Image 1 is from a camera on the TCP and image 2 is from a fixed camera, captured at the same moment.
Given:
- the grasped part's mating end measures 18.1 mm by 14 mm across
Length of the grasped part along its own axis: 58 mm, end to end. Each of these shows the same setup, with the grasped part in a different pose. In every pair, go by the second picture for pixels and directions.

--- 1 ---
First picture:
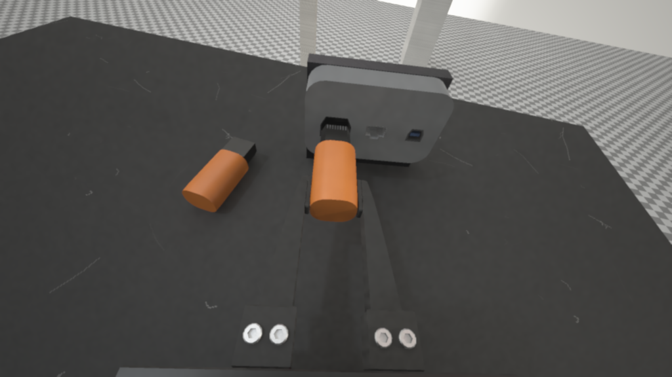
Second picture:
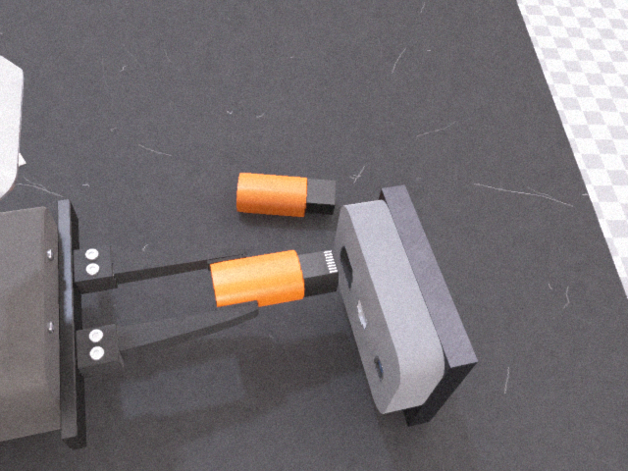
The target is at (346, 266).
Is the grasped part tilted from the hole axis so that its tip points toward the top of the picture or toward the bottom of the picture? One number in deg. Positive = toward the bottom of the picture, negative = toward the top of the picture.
0
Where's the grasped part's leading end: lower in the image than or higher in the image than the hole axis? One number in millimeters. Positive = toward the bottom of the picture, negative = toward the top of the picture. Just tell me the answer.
0
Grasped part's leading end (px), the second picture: (333, 268)

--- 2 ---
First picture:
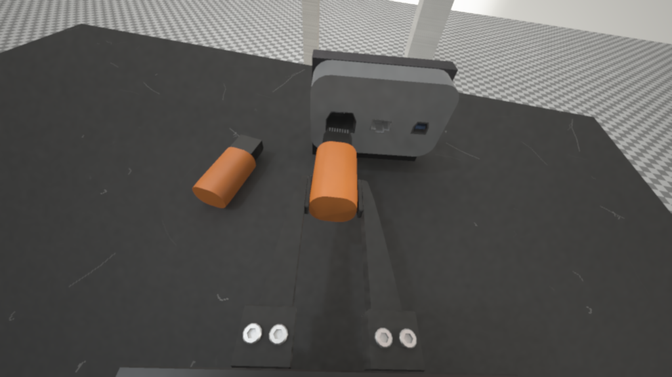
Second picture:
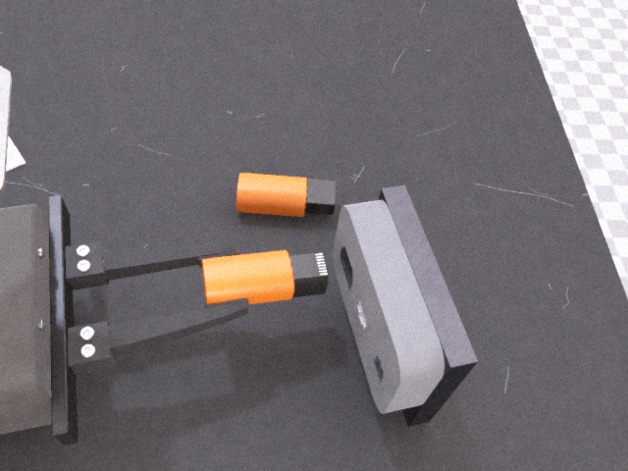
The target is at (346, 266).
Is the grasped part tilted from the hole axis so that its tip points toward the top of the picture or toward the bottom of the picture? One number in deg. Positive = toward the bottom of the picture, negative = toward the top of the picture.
3
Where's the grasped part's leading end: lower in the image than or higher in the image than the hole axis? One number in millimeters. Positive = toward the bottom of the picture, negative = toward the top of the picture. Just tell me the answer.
0
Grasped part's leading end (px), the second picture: (323, 270)

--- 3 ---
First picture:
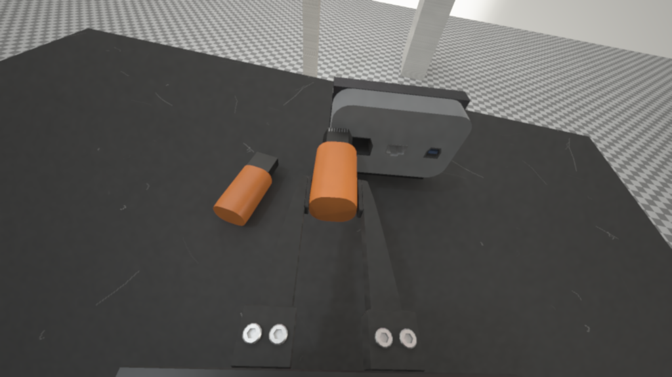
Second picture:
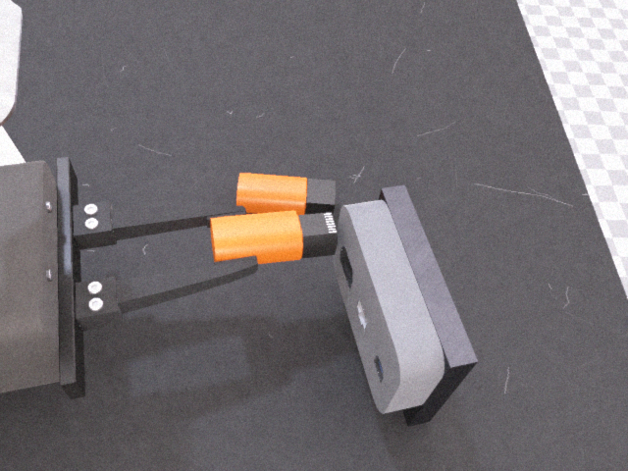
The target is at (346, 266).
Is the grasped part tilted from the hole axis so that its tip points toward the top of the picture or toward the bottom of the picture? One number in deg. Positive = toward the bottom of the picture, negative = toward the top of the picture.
3
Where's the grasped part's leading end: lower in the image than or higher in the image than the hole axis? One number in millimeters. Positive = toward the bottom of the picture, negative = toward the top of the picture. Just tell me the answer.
-18
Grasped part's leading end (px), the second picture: (332, 231)
